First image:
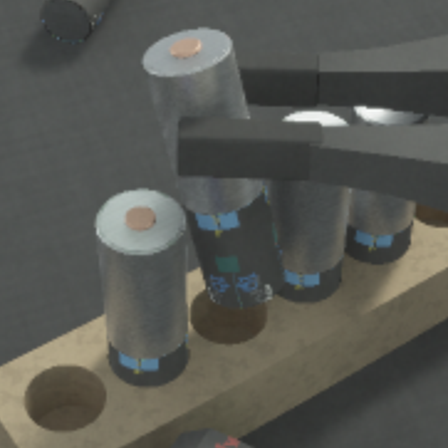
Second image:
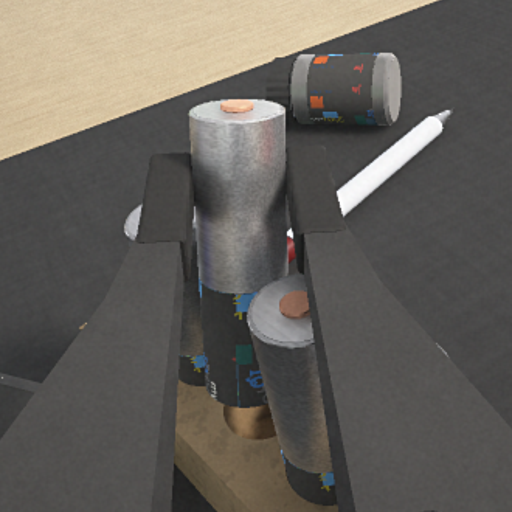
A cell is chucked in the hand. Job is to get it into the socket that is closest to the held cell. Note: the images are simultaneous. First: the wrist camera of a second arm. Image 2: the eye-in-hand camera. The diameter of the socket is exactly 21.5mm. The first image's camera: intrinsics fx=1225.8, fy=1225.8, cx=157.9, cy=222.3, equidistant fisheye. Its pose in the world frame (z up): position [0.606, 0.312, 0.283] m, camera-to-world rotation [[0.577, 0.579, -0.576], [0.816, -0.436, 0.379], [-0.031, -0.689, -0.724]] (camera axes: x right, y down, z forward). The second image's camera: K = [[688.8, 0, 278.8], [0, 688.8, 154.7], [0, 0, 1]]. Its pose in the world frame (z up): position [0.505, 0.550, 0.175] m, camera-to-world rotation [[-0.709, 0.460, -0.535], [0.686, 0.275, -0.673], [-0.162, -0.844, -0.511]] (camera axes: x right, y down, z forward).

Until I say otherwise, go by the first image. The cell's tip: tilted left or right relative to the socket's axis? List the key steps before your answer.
Tip at (246, 282)
50 mm back along its center line: (205, 122)
If it were straight, that would be at (250, 140)
The difference has a component of 46.0 px left
At about 4.27 px/mm, that's 46.0 / 4.27 = 10.8 mm
Its tail end leans asin(10.8 / 50) = 12° that way, so its tip points right
=> right
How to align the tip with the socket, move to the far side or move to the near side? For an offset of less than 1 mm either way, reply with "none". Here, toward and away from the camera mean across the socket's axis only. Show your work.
The first image: tip at (246, 282), socket at (228, 313)
The second image: tip at (247, 381), socket at (262, 404)
Let g be the gap along the axis, d the offset away from the first image's camera, and s the offset to the right in the first image
s ≈ 4.5 mm
In the first image it looks 8.1 mm out along the axis: 0.63 g + 0.77 d - 0.01 s = 8.1
In the second image it looks -2.2 mm across the axis (right is positive): 0.99 d - 0.14 s = -2.2
Solving: g = 14.9 mm, d = -1.6 mm
=> far side
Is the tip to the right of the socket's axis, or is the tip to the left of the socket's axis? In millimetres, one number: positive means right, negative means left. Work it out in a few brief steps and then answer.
Tip at (246, 282), socket at (228, 313)
Gap along the axis ≈ 14.8 mm
Pushed straight in, it lands at (245, 318)
Its miss has a component of 16.8 px right
Scale that way ≈ 3.7 px/mm
Offset = 16.8 / 3.7 = 4.5 mm
=> 4.5
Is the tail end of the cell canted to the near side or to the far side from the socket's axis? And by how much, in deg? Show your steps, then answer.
If it were straight, the cell would be seen about 41° from end-on
It's seen about 51° from end-on
Its tail end leans 51 - 41 = 10° to the far side, so its tip points to the near side
=> far side, 10°
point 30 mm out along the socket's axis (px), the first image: (229, 238)
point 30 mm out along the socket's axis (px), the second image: (241, 323)
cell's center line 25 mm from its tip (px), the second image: (244, 292)
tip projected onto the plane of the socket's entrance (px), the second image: (258, 419)
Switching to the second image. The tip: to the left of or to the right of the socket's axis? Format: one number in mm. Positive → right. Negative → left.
-2.2
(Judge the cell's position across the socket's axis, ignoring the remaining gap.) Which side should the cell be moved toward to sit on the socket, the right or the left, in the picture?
right
